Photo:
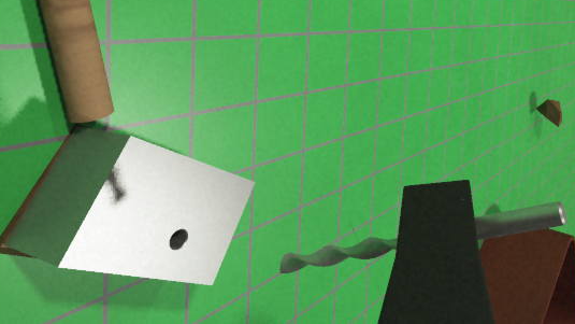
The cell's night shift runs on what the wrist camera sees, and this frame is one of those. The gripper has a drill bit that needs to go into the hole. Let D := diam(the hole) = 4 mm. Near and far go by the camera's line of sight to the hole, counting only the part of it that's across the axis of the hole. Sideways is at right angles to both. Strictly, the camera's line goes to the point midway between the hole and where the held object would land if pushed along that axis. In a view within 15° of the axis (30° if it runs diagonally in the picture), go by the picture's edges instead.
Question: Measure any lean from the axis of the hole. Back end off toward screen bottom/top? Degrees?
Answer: Toward screen top, 19°
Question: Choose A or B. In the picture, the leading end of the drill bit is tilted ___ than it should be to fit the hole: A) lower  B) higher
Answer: A
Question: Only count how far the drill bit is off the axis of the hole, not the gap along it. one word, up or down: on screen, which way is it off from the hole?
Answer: up
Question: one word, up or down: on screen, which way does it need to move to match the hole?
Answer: down
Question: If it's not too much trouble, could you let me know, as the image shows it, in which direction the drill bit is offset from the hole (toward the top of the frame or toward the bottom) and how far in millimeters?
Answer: Toward the top of the frame, 1 mm
